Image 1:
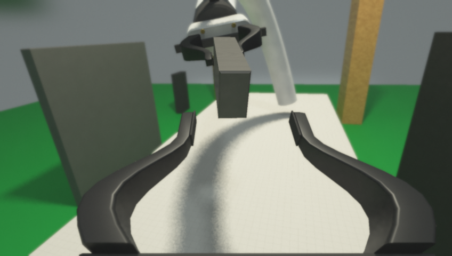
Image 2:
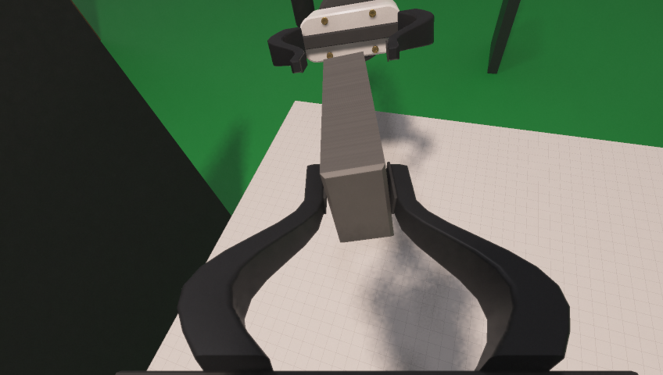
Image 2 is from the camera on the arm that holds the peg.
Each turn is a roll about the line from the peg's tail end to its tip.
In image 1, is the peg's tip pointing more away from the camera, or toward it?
toward

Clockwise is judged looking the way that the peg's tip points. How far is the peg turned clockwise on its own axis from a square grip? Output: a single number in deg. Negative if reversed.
-12
